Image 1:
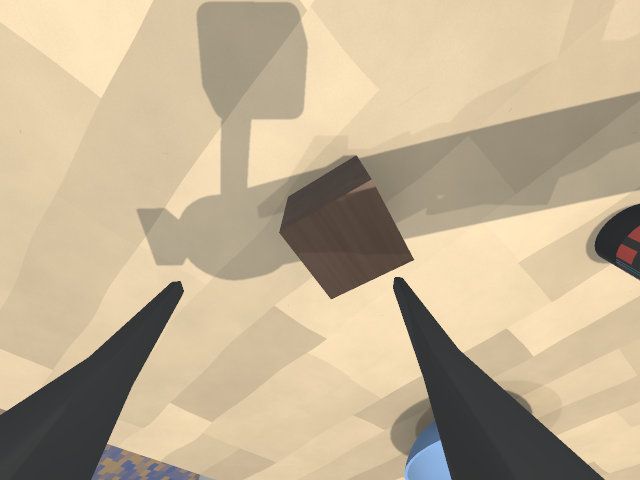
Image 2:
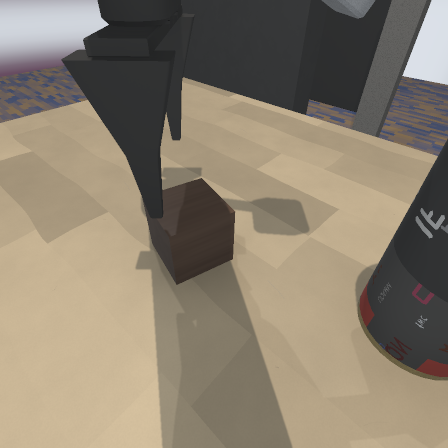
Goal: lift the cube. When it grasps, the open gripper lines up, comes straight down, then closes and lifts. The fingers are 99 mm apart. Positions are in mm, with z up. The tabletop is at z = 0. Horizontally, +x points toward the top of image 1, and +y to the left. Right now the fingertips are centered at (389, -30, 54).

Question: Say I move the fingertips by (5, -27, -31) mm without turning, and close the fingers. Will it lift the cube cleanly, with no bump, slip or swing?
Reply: Yes.

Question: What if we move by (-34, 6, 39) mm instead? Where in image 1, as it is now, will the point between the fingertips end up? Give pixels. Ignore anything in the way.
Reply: (269, 412)

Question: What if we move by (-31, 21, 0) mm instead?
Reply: (251, 331)

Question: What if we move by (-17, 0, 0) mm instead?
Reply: (290, 311)

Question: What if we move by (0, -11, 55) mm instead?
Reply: (310, 403)
